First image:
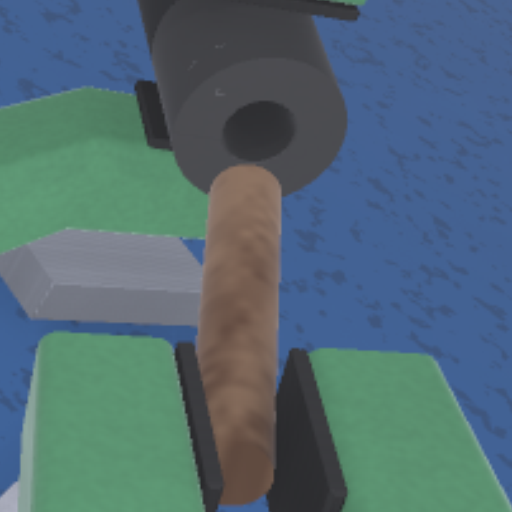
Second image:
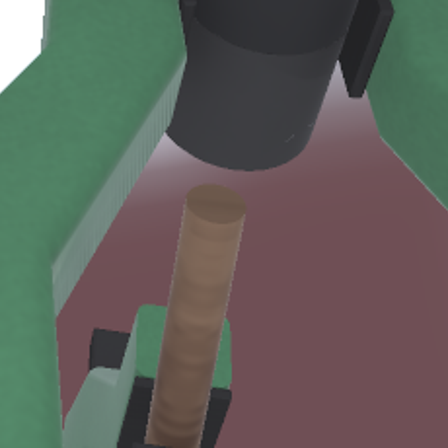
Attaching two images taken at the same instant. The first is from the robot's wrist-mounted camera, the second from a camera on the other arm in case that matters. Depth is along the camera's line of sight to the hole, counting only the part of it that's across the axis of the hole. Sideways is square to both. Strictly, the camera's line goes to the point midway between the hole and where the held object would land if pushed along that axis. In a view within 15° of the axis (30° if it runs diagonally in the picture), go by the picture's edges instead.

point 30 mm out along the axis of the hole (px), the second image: [178, 293]
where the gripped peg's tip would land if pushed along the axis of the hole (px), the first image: [226, 126]

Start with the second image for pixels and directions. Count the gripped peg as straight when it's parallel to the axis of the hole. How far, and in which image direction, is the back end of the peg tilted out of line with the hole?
4.7° to the right
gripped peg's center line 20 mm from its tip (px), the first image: [237, 334]

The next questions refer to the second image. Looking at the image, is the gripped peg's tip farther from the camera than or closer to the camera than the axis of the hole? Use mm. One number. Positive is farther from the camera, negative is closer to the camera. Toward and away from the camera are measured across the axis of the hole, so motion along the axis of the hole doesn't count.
-2.9

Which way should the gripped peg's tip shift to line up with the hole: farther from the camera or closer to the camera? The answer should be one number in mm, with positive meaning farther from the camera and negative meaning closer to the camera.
2.9
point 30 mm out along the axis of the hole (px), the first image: [326, 350]

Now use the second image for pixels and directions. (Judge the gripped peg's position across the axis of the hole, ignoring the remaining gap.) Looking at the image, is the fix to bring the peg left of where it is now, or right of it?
The fix is to bring it left.

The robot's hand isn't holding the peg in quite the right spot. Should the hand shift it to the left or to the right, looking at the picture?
It should shift it to the left.
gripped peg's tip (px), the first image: [245, 195]
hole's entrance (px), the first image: [259, 132]
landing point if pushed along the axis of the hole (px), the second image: [236, 132]
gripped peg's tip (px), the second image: [215, 203]
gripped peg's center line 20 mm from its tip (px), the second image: [188, 352]

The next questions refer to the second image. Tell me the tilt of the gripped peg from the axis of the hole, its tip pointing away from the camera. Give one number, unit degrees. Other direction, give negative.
10.7

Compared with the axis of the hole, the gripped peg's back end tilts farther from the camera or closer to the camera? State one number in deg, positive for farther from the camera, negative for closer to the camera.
-10.7
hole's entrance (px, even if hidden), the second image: [231, 107]
